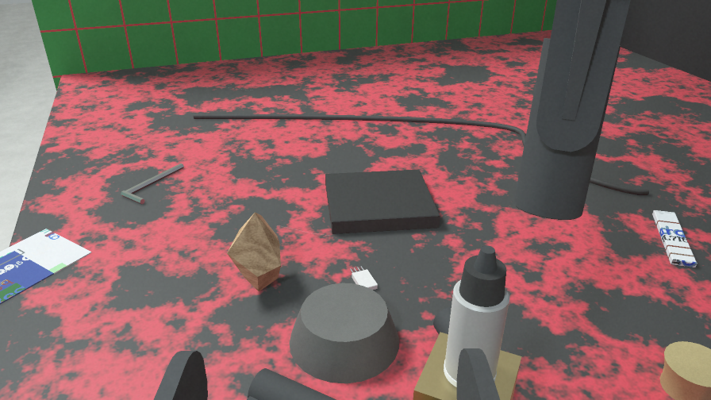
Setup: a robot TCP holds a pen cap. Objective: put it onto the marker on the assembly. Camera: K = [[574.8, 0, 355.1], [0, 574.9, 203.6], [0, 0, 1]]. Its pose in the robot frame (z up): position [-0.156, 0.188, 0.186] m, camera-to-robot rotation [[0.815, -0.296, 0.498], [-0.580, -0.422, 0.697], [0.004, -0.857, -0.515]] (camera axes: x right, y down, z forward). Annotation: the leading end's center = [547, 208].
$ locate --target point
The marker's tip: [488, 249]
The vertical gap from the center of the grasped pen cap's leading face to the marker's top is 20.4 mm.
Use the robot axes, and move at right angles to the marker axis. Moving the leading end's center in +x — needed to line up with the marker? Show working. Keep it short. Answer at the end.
Move right ≈ -14.6 mm, along [0.59, -0.81, 0.00]
Move away from the camera ≈ 4.2 mm, along [0.81, 0.59, 0.00]
x: -14.6 × 0.59 + 4.2 × 0.81 = -5.2 mm
=> no

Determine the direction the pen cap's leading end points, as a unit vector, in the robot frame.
[-0.19, -0.12, -0.98]

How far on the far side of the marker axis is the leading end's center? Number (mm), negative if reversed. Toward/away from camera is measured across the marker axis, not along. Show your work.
Leading end at [547, 208], marker at [488, 249]
Gap along the axis ≈ 20.4 mm
Pushed straight on, it lands at [535, 266]
Its miss has a component of 7.8 px toward the camera
Scale that way ≈ 1.87 px/mm
Offset = 7.8 / 1.87 = 4.2 mm
=> -4.2

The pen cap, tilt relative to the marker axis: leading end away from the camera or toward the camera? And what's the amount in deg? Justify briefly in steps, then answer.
Leading end at [547, 208]
10 mm back along its center line: [554, 174]
If it were straight, that would be at [553, 177]
The difference has a component of 3.6 px away from the camera
At about 1.64 px/mm, that's 3.6 / 1.64 = 2.2 mm
Its upper end leans asin(2.2 / 10) = 13° that way, so its leading end points toward the camera
=> toward, 13°

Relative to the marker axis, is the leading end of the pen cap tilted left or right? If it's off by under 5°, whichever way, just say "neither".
neither

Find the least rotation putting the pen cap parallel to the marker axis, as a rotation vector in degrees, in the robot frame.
[7, -11, 0]

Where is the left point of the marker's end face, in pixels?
[480, 248]

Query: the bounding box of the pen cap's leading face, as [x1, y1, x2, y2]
[513, 197, 581, 220]

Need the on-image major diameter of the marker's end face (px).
14 px

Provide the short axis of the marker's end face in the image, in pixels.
8 px

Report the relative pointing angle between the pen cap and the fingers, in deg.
0°

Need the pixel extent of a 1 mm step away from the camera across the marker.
1.8

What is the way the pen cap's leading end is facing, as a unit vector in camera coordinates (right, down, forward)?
[-0.08, 0.94, 0.33]
